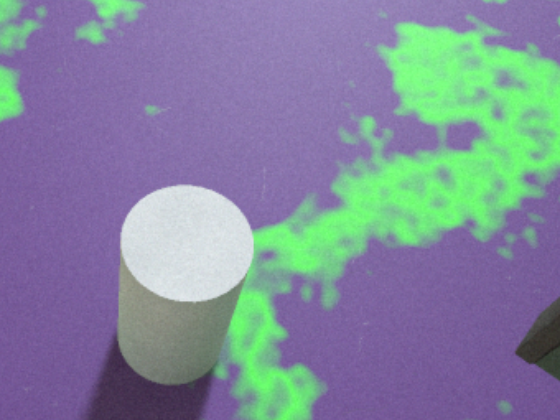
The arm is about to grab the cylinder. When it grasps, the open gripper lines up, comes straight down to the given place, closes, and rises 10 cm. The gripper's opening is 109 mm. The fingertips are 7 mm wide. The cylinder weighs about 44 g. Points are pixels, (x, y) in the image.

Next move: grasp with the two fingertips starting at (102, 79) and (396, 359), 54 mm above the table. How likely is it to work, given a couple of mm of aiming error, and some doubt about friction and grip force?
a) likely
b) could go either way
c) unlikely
c
